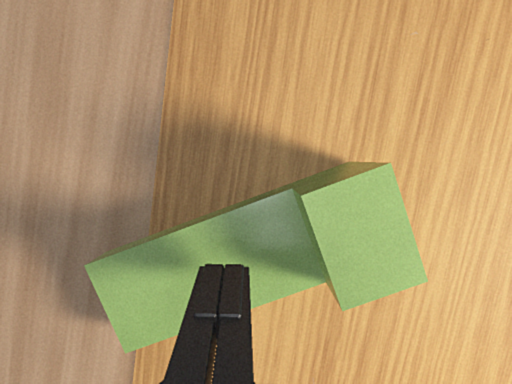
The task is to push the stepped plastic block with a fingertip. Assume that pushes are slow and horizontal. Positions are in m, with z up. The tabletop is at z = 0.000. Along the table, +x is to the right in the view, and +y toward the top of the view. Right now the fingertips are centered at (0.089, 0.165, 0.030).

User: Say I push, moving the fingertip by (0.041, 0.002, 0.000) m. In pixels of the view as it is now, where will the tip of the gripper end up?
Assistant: (340, 272)

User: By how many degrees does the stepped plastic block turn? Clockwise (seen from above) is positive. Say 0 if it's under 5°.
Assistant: 0

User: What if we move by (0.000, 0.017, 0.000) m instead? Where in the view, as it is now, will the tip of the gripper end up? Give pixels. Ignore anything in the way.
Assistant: (224, 232)

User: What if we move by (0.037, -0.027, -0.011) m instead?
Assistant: (320, 329)

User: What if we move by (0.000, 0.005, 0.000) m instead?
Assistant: (224, 263)
